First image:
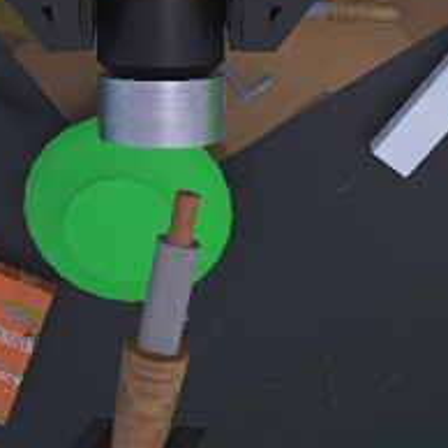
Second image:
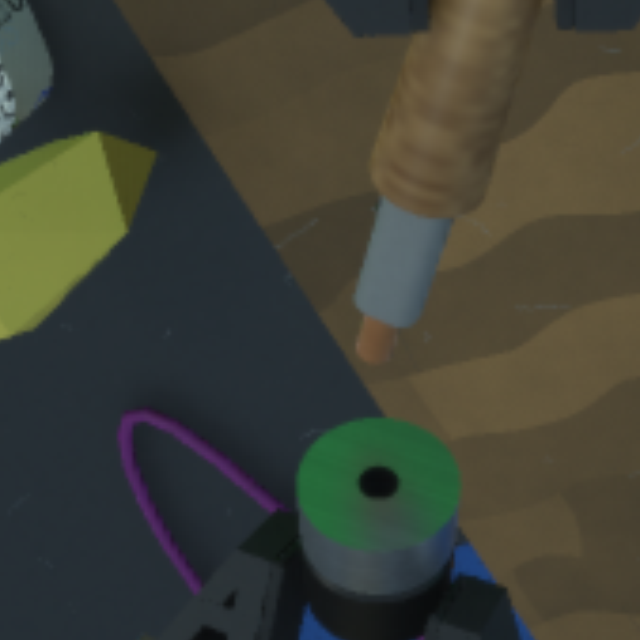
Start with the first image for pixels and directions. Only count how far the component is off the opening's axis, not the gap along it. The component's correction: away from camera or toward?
Toward the camera.

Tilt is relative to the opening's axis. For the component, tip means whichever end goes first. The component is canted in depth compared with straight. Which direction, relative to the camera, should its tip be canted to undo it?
Away from the camera

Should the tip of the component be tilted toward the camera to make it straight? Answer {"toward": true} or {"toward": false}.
{"toward": false}

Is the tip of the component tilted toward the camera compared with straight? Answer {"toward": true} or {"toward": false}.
{"toward": true}

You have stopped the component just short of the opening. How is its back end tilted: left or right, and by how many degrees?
Left, 10°

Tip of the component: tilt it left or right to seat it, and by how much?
Left by 10°

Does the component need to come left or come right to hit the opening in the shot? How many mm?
Left, 4.2 mm

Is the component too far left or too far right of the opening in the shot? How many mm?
Right, 4.2 mm
